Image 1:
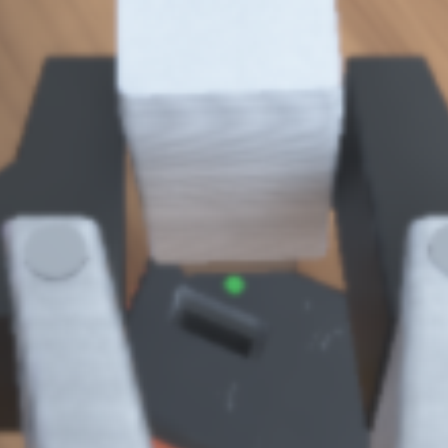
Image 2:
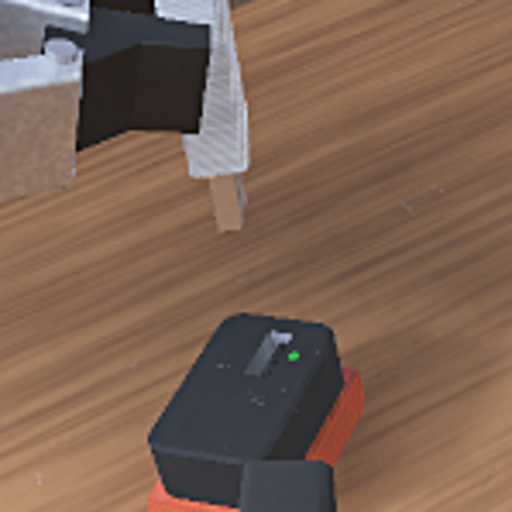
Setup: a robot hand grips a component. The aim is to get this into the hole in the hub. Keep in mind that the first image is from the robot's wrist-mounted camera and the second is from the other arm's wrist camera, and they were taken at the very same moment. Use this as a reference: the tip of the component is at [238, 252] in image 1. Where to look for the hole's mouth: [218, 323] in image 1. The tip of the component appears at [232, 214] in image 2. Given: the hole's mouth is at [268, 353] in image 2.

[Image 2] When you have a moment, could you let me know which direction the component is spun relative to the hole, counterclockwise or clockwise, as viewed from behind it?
Counterclockwise

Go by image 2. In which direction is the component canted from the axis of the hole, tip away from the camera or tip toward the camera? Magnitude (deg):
toward, 5°

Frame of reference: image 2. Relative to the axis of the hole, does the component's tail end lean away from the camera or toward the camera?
away
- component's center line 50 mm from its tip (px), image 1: [227, 40]

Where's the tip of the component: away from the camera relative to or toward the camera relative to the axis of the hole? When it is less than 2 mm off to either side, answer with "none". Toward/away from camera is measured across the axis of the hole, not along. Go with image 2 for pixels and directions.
none
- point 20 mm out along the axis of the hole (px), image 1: [230, 282]
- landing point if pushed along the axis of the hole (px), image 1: [219, 325]
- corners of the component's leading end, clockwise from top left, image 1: [181, 233], [294, 230], [297, 271], [182, 274]
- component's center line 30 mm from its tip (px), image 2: [202, 55]
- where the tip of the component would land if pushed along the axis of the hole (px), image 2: [267, 354]

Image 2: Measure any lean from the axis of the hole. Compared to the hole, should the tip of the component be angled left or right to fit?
Right.

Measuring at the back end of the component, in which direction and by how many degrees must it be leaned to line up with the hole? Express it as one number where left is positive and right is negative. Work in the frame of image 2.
+3°
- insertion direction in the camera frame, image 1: [0.00, 0.50, 0.87]
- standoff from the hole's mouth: 32.7 mm
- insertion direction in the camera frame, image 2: [0.11, 0.69, 0.71]
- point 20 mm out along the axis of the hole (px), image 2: [247, 270]
